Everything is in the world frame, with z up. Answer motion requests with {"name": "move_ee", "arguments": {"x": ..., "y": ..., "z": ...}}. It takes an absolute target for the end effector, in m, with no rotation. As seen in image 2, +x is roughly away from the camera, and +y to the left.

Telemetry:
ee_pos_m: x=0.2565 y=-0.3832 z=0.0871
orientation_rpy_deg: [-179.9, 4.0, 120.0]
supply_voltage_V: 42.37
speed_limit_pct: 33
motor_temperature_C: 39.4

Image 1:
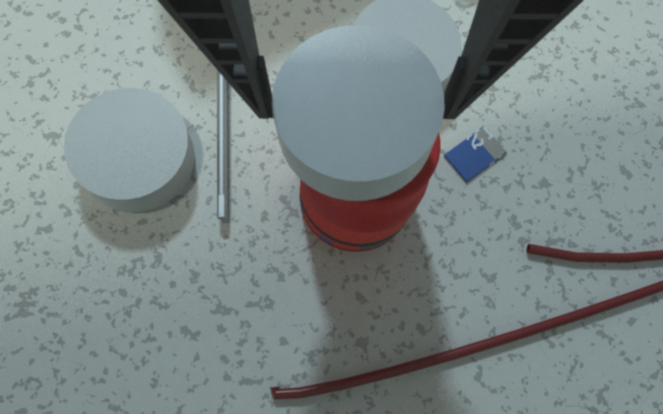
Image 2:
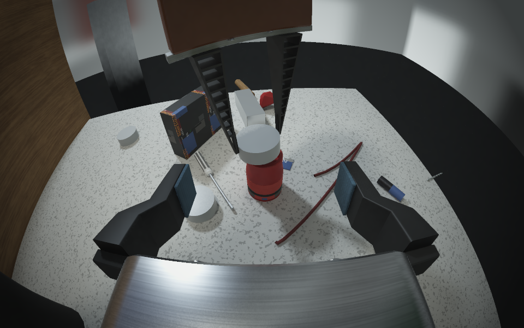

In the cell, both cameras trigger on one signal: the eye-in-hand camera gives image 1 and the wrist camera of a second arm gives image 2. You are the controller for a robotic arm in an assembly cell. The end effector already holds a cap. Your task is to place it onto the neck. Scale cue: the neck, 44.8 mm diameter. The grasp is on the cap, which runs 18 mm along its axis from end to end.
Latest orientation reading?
[-179.9, 4.0, 120.0]
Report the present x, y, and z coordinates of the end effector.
x=0.2565 y=-0.3832 z=0.0871
